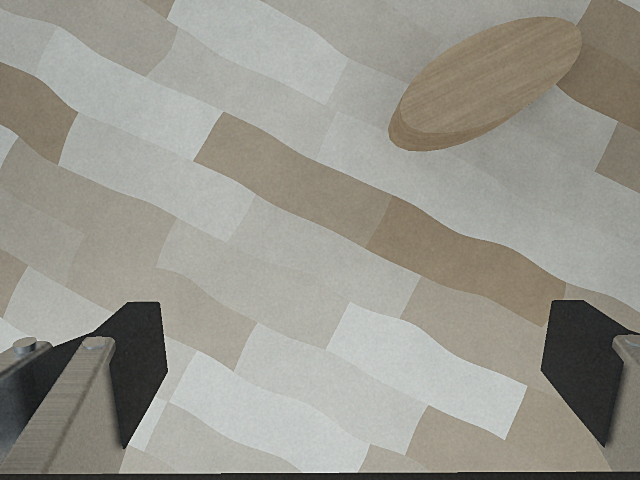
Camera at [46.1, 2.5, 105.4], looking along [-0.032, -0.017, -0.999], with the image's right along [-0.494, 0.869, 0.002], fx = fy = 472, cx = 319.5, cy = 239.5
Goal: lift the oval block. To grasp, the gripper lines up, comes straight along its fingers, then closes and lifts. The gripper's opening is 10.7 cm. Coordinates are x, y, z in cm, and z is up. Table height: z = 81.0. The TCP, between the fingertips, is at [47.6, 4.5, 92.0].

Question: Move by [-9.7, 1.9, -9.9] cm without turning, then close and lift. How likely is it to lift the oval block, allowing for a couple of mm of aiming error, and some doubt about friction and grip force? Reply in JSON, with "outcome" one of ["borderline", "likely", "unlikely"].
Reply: {"outcome": "unlikely"}

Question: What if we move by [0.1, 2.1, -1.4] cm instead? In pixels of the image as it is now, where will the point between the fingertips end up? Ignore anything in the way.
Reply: [410, 367]

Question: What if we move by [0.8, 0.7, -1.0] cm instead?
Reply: [358, 365]

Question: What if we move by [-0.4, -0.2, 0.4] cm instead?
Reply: [358, 323]

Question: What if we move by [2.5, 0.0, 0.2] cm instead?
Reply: [310, 419]
